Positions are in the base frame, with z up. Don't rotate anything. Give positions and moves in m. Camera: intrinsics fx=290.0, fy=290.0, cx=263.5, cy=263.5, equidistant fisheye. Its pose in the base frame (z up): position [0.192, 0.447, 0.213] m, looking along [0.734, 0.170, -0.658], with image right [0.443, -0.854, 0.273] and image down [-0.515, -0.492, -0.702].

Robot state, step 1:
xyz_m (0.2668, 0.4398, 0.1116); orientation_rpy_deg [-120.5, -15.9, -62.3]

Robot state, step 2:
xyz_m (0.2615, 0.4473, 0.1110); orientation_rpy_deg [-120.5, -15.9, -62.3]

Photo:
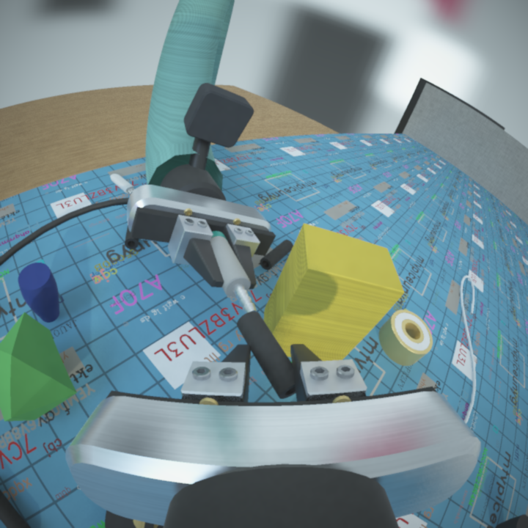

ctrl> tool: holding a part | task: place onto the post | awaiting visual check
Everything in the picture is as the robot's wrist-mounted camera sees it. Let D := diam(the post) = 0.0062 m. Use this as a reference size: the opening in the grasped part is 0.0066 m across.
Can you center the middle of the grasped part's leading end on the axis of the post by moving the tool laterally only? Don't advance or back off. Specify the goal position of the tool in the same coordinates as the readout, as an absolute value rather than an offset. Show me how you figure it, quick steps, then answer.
Now at (0.2615, 0.4473, 0.1110)
Move by (0.0026, -0.0021, -0.0001)
x: 0.2615 + 0.0026 = 0.2641
y: 0.4473 - 0.0021 = 0.4452
z: 0.1110 - 0.0001 = 0.1109
Answer: (0.2641, 0.4452, 0.1109)
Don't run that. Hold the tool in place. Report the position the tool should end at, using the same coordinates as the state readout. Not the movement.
(0.2615, 0.4473, 0.1110)
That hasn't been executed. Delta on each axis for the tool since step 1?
(-0.0053, 0.0075, -0.0006)
